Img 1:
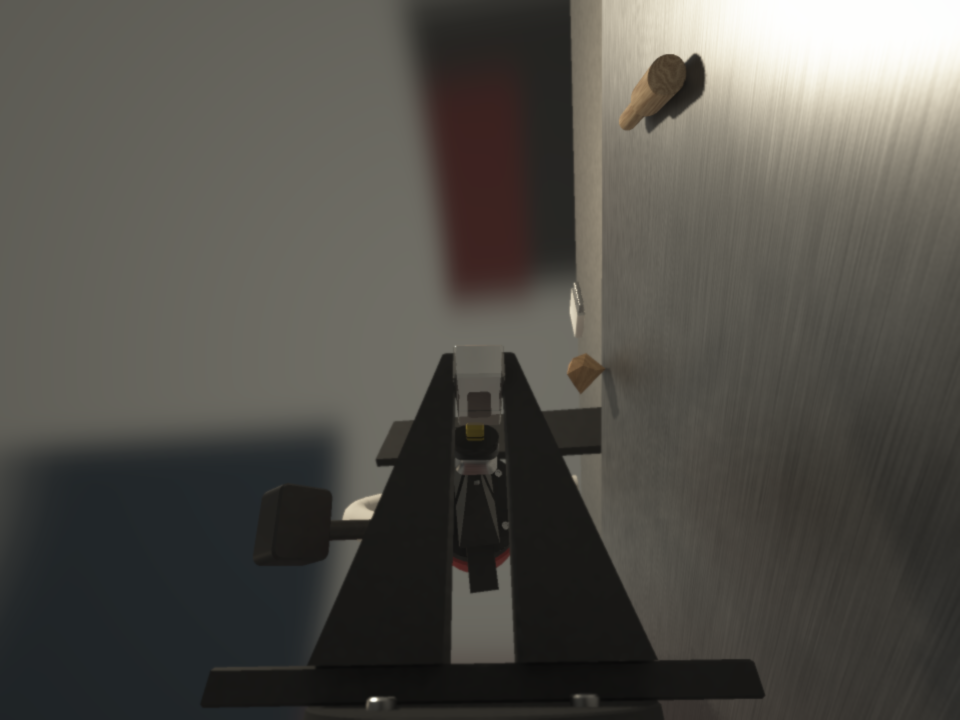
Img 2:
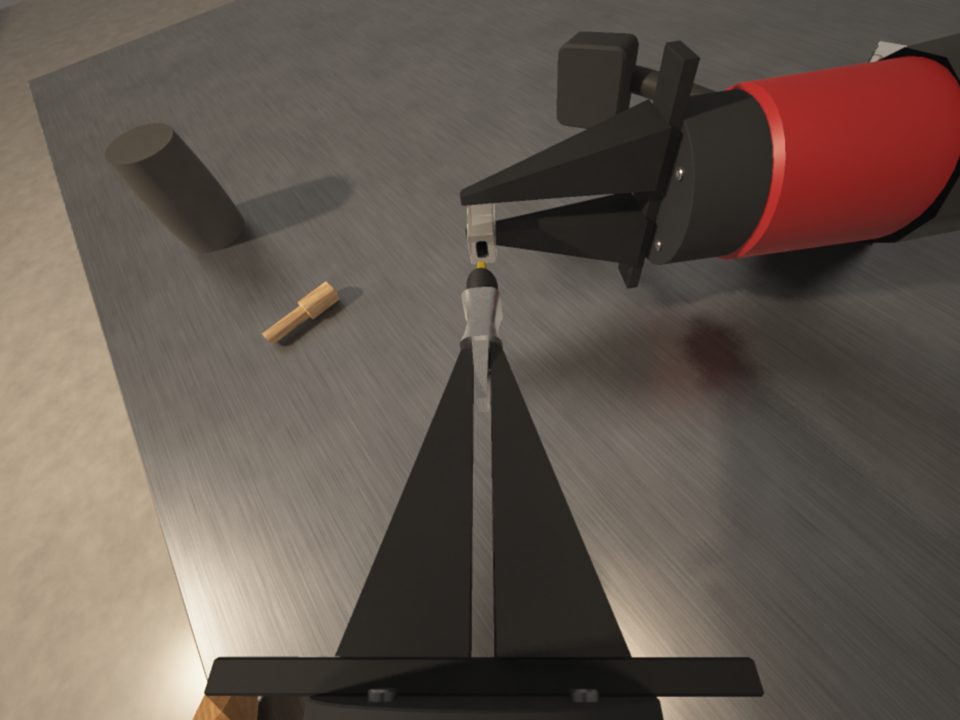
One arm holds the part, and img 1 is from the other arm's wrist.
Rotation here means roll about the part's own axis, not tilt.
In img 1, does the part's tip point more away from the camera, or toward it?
toward
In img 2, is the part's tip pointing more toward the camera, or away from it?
away
